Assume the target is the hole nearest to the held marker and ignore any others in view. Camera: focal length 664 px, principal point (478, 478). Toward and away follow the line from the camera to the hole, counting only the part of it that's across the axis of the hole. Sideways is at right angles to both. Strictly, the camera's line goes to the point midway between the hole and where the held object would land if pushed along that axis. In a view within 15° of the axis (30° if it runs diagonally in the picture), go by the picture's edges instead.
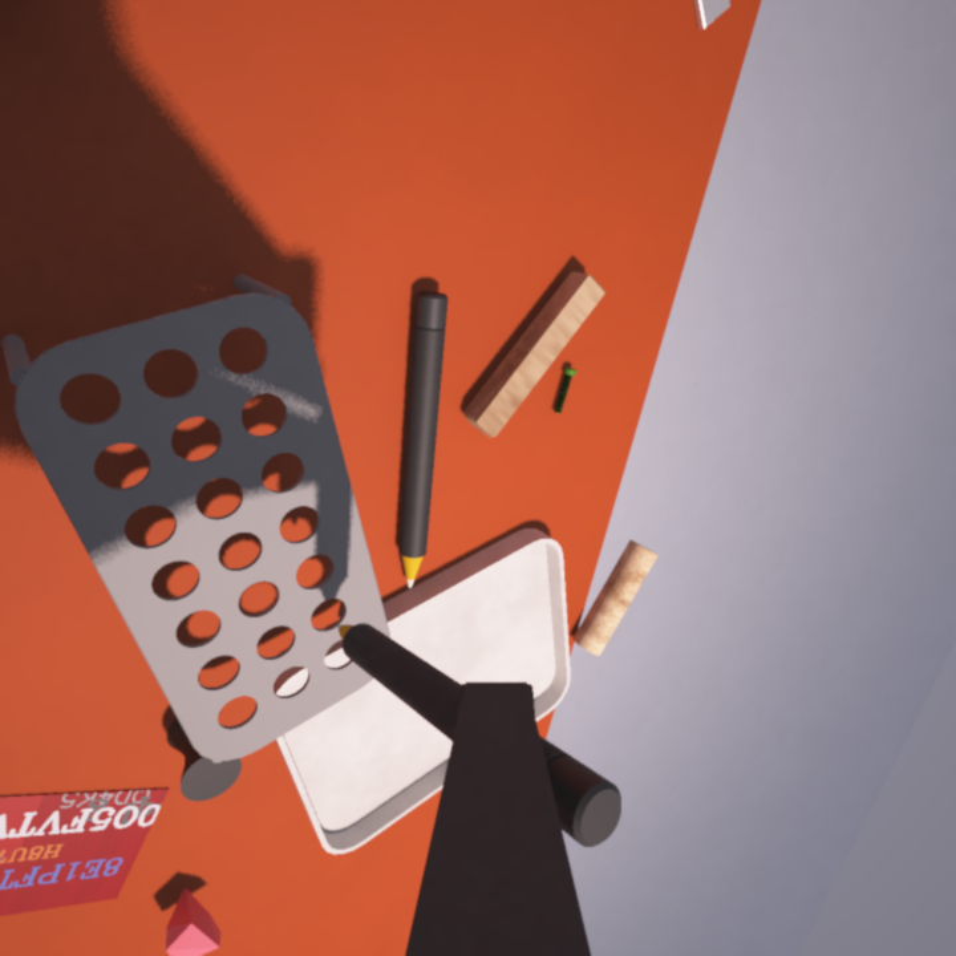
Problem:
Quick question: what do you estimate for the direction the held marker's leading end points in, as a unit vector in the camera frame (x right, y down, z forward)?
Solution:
[-0.55, -0.09, 0.83]

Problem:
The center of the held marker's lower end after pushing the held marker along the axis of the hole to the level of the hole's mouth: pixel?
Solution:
(328, 613)

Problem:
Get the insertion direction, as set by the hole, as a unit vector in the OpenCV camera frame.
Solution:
[-0.58, -0.37, 0.73]

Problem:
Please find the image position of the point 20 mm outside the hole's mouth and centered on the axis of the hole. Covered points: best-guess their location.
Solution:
(353, 646)

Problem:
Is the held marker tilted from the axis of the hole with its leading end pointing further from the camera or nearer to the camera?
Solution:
Further

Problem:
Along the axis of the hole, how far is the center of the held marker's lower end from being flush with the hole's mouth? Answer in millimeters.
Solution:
8.3 mm

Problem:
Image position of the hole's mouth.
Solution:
(329, 615)

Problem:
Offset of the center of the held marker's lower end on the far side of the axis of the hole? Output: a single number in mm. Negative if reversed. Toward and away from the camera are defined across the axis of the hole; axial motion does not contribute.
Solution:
-0.5

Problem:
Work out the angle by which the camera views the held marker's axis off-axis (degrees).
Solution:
28
